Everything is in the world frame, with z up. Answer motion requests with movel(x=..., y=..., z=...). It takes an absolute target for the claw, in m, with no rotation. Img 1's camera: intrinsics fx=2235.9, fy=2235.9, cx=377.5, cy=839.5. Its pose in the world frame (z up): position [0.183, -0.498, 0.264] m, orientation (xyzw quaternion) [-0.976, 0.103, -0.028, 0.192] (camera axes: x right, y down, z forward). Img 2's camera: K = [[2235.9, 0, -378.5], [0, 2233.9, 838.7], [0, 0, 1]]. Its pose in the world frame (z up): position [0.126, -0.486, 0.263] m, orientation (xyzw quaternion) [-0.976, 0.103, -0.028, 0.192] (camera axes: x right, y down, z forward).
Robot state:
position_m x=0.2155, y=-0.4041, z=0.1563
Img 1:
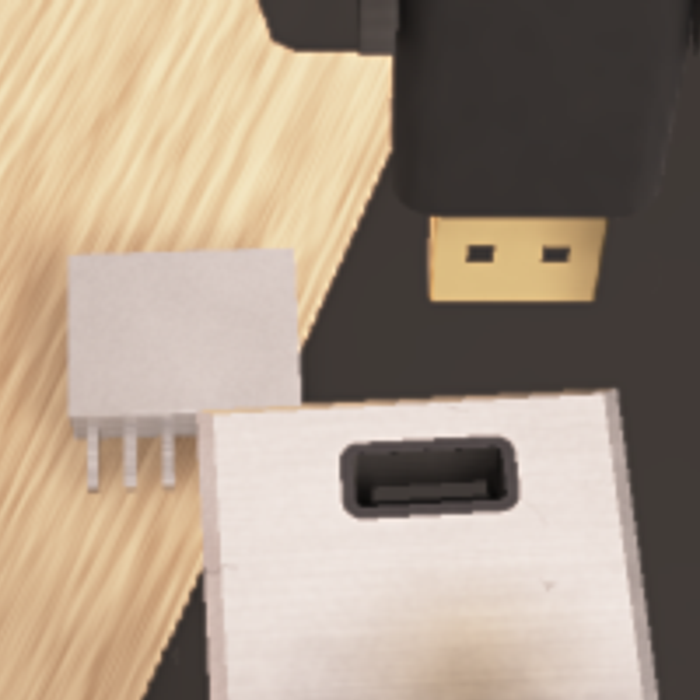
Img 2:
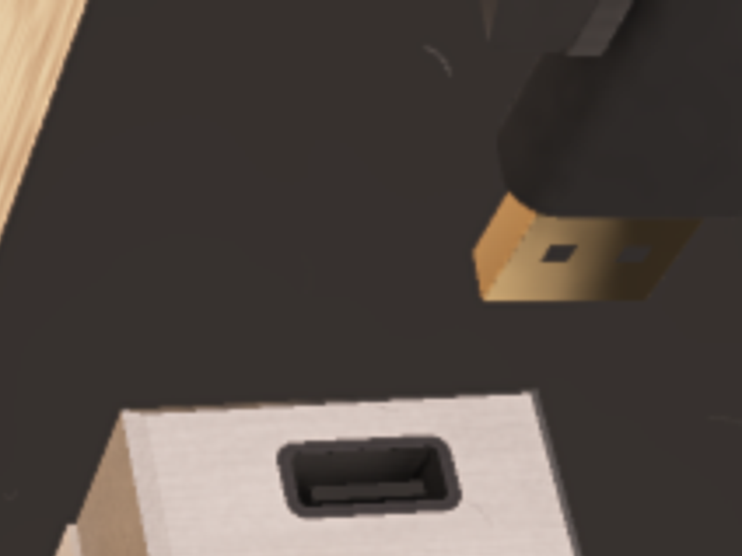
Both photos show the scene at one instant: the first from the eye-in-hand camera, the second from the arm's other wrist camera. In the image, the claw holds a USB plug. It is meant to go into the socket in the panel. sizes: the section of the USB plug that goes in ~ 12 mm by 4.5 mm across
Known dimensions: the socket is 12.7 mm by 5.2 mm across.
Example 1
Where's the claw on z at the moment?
0.1563
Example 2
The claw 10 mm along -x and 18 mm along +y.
movel(x=0.2055, y=-0.3861, z=0.1563)
